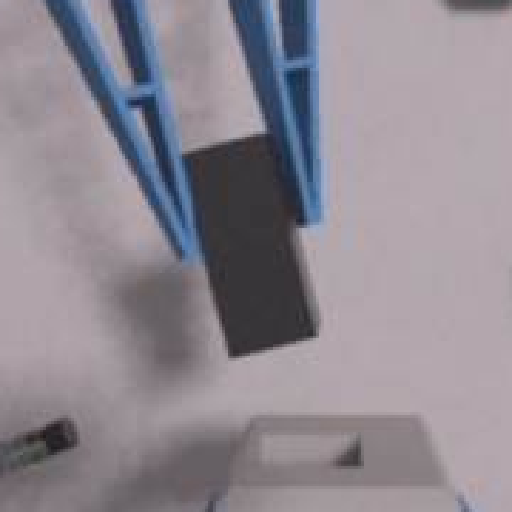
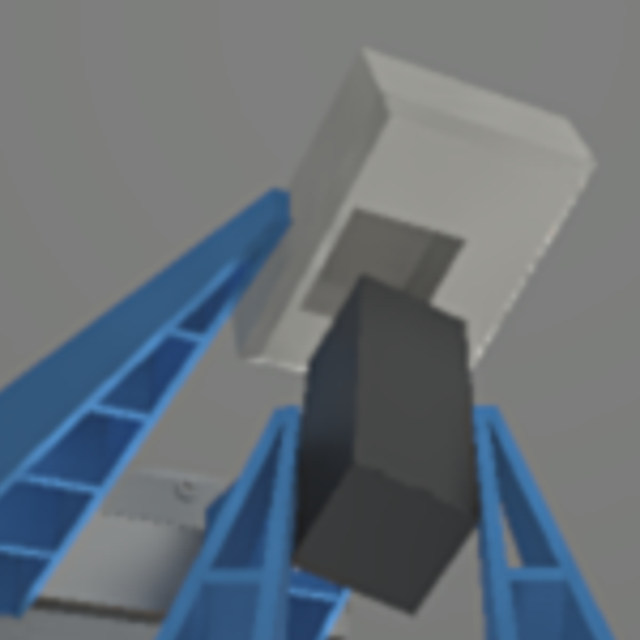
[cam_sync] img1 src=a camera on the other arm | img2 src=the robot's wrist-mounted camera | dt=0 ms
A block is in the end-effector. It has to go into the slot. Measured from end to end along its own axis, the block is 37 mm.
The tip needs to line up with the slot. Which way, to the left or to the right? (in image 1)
right
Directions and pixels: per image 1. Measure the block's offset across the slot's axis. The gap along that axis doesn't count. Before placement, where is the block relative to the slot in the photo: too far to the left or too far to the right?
It's too far to the left.
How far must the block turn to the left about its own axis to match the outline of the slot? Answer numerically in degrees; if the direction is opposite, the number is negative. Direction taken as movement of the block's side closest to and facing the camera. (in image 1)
-2
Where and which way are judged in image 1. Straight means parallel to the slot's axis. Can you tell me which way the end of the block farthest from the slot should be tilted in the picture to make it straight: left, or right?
Right
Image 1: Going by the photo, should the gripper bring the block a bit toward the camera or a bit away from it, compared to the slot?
A bit toward the camera, 2.7 mm.
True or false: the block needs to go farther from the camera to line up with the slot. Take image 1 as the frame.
False
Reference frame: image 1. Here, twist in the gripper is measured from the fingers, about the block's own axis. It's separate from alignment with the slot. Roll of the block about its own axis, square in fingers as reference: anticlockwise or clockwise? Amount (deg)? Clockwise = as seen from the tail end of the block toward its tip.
28° clockwise
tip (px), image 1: x=278, y=340
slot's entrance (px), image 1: x=308, y=450
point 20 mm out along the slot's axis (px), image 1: x=308, y=342
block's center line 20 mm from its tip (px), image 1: x=250, y=236
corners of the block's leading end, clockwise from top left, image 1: x=242, y=343, x=322, y=323, x=317, y=338, x=229, y=360
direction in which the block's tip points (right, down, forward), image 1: [0.25, 0.97, 0.04]
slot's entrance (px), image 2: x=383, y=274
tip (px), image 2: x=386, y=340
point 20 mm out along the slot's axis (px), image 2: x=414, y=362
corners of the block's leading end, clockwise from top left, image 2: x=362, y=271, x=466, y=320, x=409, y=406, x=307, y=361
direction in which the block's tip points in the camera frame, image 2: [-0.02, -0.34, 0.94]
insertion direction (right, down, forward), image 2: [-0.24, -0.43, 0.87]
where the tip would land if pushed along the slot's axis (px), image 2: x=357, y=253
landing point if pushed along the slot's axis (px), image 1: x=278, y=447
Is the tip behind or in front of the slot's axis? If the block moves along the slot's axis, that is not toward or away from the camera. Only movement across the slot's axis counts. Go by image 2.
in front
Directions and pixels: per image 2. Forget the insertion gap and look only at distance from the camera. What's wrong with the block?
Too close to the camera.
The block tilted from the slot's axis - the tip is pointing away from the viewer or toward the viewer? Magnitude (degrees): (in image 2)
10° away
